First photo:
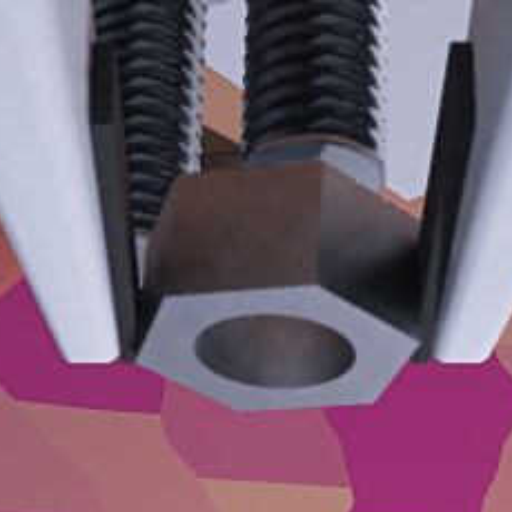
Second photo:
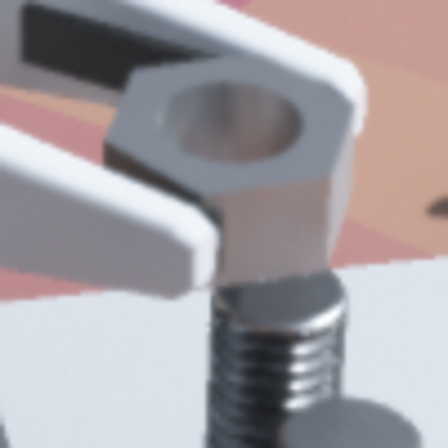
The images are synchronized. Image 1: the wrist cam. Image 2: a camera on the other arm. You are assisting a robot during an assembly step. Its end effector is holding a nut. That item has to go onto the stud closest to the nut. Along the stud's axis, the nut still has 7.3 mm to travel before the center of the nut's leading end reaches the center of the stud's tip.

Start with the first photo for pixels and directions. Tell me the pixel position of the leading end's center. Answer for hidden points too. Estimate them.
[282, 232]
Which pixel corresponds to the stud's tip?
[312, 182]
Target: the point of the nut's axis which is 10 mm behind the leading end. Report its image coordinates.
[274, 350]
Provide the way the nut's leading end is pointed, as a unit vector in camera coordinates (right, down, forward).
[0.06, -0.95, 0.30]
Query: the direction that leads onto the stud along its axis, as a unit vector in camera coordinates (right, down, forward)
[0.03, -0.95, 0.32]
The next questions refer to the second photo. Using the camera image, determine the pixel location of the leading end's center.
[226, 217]
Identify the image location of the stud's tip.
[279, 288]
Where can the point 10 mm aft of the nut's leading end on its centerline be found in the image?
[230, 123]
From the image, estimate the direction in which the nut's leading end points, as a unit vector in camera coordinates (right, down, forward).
[0.09, 0.85, 0.52]
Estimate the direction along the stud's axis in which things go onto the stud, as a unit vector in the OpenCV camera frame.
[0.08, 0.86, 0.50]
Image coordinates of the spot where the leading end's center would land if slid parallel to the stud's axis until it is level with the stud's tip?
[223, 285]
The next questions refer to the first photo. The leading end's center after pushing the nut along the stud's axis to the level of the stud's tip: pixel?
[284, 151]
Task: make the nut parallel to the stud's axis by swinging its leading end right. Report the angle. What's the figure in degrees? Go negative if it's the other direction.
-2
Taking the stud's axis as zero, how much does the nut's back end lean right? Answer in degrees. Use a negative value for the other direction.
-2
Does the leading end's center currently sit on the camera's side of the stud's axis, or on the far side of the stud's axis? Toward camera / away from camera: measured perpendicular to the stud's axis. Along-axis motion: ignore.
Camera's side
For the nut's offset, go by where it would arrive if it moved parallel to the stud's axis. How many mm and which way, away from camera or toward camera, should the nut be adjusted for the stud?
4.3 mm away from the camera.
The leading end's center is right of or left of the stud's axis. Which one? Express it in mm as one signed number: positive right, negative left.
-2.3
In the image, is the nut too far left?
Yes
